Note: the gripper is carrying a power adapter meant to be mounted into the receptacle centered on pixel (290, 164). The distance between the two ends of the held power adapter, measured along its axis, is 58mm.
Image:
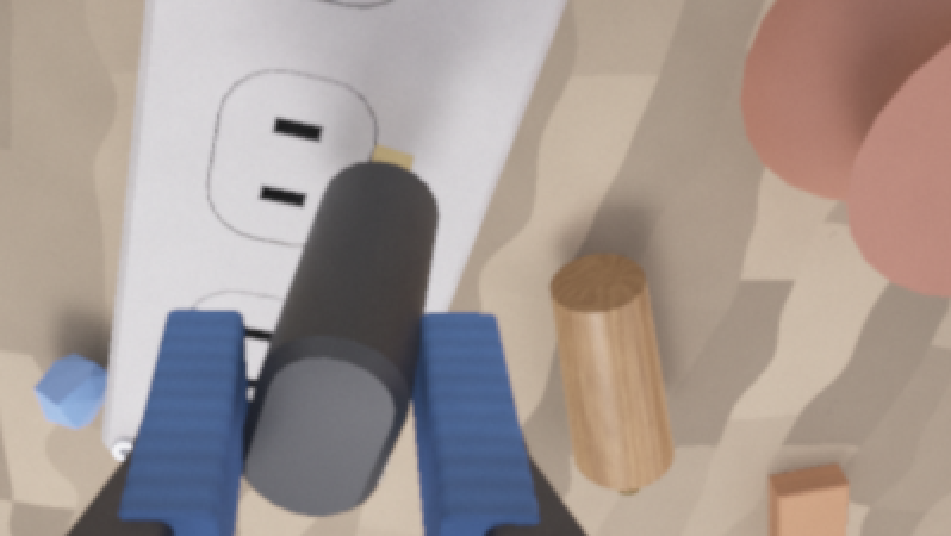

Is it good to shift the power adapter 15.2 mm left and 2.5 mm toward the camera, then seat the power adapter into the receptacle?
No. Tilt the power adapter's back end 9° right, pivoting on its tip. Then make that move, and push it straight in.

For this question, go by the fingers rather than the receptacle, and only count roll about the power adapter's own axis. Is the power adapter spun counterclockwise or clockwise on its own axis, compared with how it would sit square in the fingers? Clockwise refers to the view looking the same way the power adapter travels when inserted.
clockwise
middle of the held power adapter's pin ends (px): (383, 185)
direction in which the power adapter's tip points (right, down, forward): [0.17, -0.59, 0.79]
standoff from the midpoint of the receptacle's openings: 2.4 mm
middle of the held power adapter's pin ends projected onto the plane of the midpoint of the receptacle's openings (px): (382, 178)
